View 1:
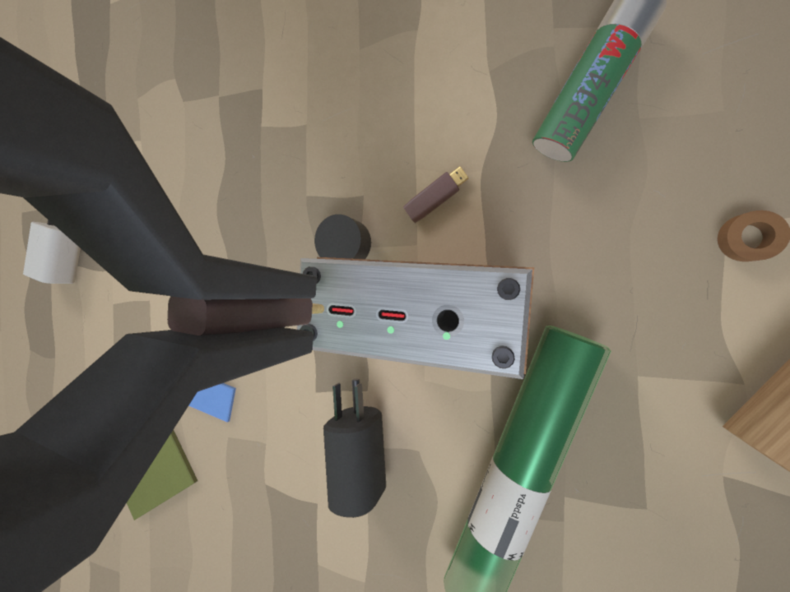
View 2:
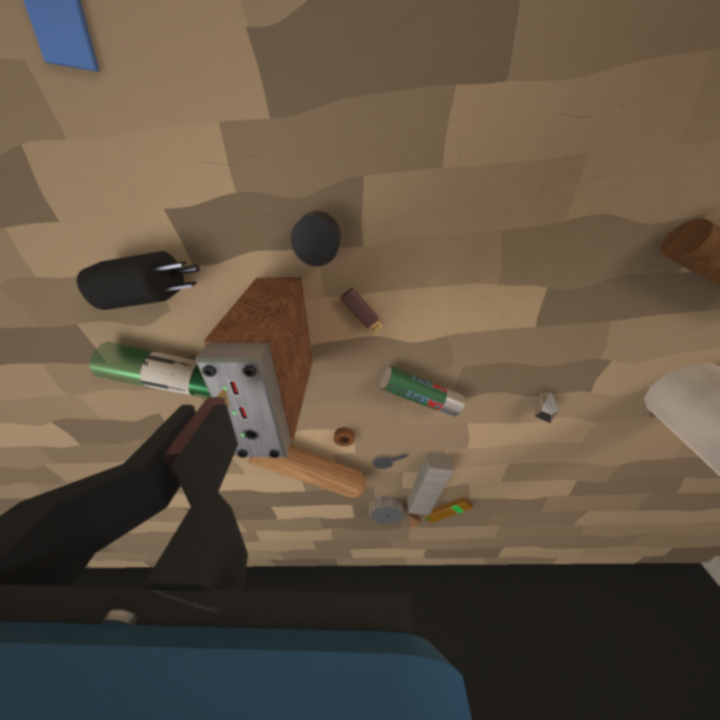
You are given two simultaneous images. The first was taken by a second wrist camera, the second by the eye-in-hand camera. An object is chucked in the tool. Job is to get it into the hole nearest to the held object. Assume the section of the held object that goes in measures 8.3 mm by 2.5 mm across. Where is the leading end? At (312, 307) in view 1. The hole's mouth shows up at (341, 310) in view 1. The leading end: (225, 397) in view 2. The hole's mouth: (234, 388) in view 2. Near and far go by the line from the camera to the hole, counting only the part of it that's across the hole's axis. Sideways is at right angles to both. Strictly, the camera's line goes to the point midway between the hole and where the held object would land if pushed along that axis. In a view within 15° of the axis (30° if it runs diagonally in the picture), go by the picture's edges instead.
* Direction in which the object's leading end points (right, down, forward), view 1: [0.42, 0.00, 0.91]
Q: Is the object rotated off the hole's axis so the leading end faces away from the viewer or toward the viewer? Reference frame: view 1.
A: Toward
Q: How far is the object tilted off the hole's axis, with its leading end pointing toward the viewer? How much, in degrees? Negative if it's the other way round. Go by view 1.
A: 7
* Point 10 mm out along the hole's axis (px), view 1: (325, 312)
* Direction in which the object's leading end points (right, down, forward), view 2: [0.03, -0.49, 0.87]
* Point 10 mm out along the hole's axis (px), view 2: (226, 403)
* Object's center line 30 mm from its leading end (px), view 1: (217, 312)
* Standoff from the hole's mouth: 10.3 mm
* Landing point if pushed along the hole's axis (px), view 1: (330, 306)
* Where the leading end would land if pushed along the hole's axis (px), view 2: (234, 381)
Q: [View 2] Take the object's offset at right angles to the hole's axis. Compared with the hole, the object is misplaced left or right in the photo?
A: Left
